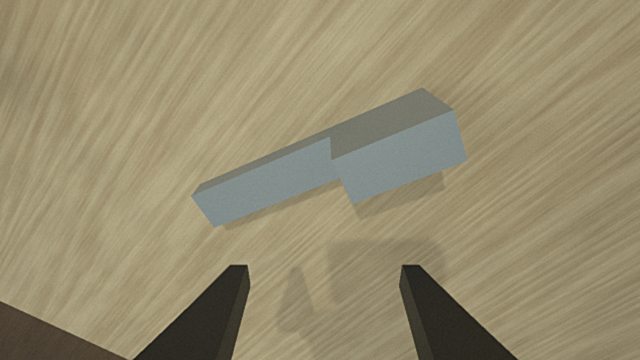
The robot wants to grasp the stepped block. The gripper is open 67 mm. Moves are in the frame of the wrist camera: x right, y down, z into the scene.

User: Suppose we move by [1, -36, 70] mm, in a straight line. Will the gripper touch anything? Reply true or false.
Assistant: true

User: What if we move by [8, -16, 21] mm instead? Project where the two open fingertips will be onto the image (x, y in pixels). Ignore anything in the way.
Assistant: [273, 230] and [405, 230]

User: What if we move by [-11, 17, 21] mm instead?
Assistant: [236, 294] and [367, 295]

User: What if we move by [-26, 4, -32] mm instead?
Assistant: [151, 313] and [346, 314]

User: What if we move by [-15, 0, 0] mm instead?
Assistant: [215, 273] and [366, 274]
